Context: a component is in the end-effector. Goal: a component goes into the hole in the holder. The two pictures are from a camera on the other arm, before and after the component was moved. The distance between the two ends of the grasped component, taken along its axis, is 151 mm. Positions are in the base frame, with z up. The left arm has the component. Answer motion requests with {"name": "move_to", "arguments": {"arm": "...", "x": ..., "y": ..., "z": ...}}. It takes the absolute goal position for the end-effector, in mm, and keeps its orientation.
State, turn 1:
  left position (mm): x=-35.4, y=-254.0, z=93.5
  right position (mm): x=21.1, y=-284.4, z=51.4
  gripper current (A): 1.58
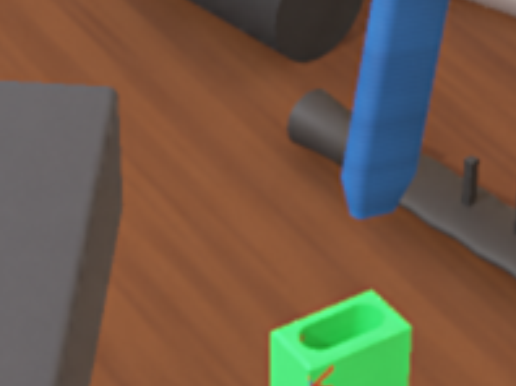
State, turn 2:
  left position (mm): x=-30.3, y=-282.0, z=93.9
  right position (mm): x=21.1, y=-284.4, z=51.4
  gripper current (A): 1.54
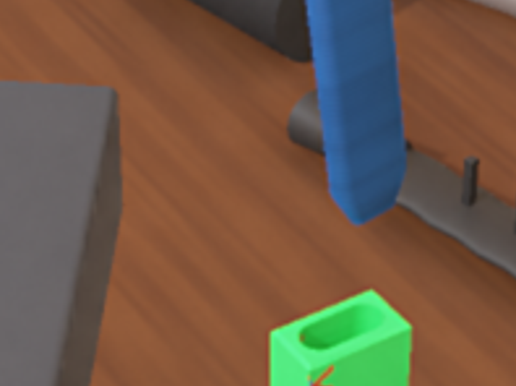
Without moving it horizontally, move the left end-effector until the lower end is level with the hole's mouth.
{"name": "move_to", "arguments": {"arm": "left", "x": -30.3, "y": -282.0, "z": 82.1}}

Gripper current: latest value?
1.54 A
